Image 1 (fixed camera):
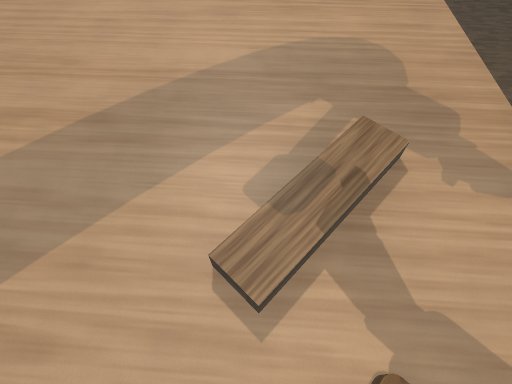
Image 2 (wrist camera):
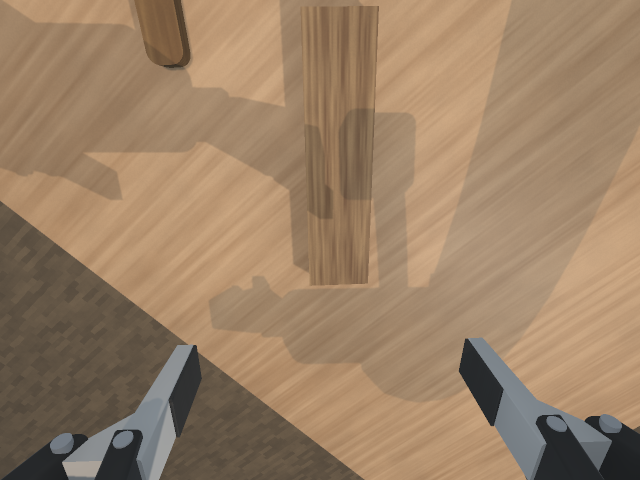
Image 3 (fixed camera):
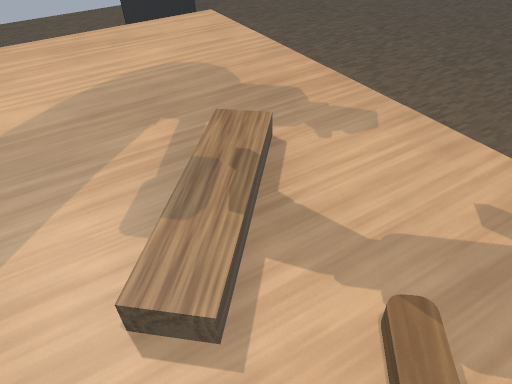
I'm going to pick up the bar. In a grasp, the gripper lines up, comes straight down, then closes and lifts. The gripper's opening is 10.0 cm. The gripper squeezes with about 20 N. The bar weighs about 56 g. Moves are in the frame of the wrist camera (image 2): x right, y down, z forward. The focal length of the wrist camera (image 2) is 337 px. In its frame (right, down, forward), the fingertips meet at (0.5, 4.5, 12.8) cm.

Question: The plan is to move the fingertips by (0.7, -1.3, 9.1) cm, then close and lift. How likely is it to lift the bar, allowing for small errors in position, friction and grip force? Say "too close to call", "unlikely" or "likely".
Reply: too close to call
